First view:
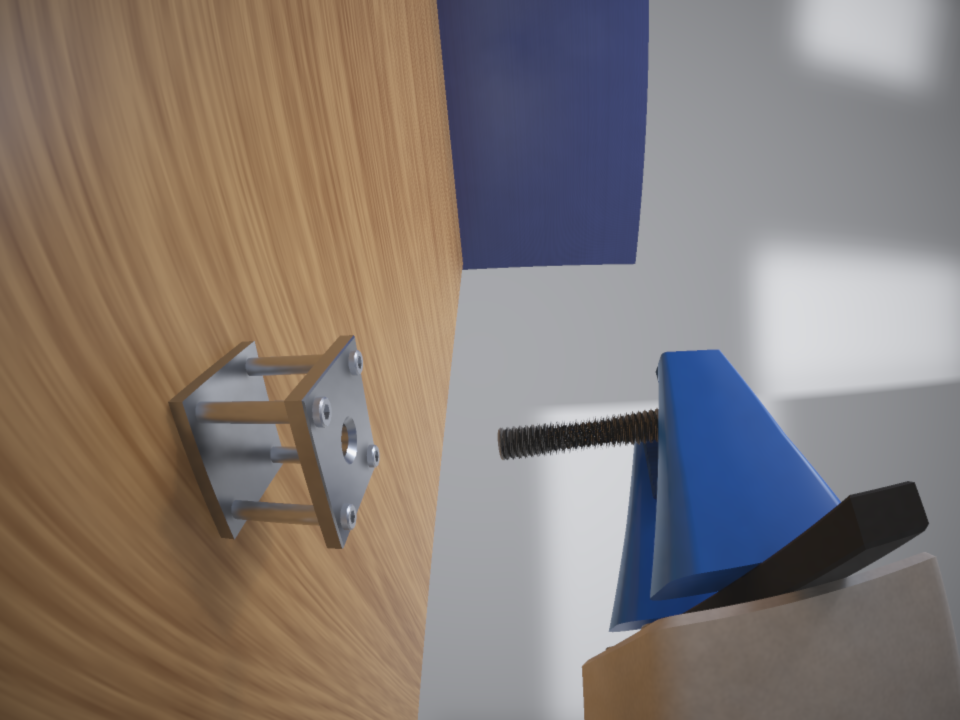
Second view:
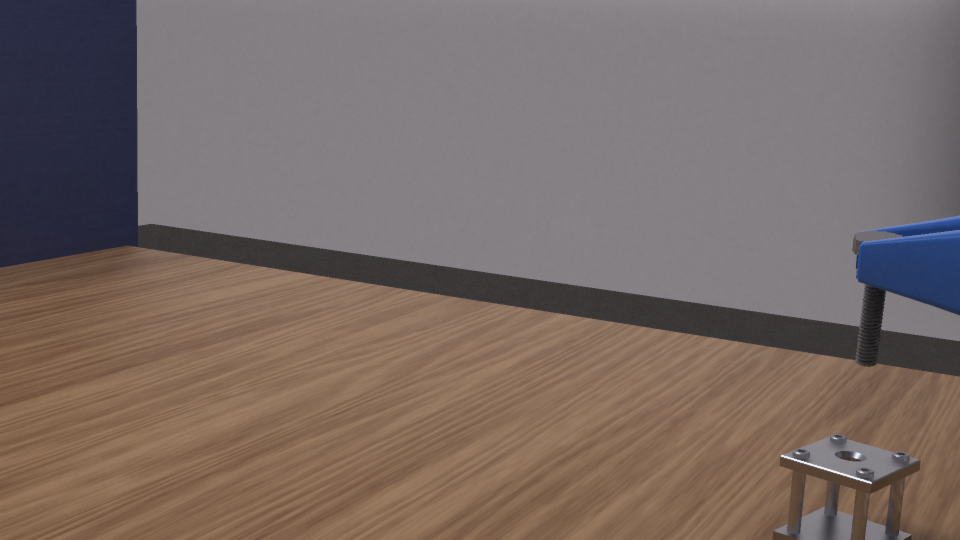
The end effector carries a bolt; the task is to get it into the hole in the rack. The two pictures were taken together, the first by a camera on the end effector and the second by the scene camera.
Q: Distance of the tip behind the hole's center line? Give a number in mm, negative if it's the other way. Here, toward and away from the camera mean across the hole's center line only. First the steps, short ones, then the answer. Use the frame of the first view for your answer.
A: The first view: tip at [500, 444], hole at [349, 440]
The second view: tip at [865, 362], hole at [850, 456]
Let g be the gap along the axis, d the offset away from the first view's camera, and s the offset downward in the first view
s ≈ 1.5 mm
In the first view it looks 34.4 mm out along the axis: 0.94 g + 0.33 d = 34.4
In the second view it looks 1.8 mm across the axis (right is positive): -0.52 d + 0.85 s = 1.8
Solving: g = 37.0 mm, d = -1.0 mm
Answer: -1.0
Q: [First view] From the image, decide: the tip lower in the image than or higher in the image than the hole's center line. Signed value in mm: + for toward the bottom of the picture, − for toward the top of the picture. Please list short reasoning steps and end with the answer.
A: Tip at [500, 444], hole at [349, 440]
Gap along the axis ≈ 36.8 mm
Pushed straight in, it lands at [348, 446]
Its miss has a component of 6.2 px toward the bottom of the picture
Scale that way ≈ 4.09 px/mm
Offset = 6.2 / 4.09 = 1.5 mm
Answer: 1.5
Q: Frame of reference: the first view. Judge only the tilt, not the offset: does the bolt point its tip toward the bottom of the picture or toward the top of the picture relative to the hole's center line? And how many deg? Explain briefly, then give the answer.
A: Tip at [500, 444]
30 mm back along its center line: [630, 428]
If it were straight, that would be at [628, 438]
The difference has a component of 9.1 px toward the top of the picture
At about 4.33 px/mm, that's 9.1 / 4.33 = 2.1 mm
Its back end leans asin(2.1 / 30) = 4° that way, so its tip points toward the bottom of the picture
Answer: 4 deg down
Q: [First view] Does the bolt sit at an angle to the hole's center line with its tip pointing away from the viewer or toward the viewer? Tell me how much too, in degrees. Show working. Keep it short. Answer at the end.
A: If it were straight, the bolt would be seen about 88° from end-on
It's seen about 80° from end-on
Its back end leans 88 - 80 = 8° toward the viewer, so its tip points away from the viewer
Answer: 8 deg away
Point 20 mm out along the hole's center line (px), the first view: [429, 439]
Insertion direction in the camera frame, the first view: [-1.00, 0.04, 0.07]
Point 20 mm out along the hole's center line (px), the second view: [856, 405]
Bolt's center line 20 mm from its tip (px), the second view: [872, 313]
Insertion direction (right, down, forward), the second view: [-0.05, 0.98, 0.19]
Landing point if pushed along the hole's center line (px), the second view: [855, 456]
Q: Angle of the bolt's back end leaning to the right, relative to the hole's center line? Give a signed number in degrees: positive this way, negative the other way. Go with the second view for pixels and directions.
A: 1
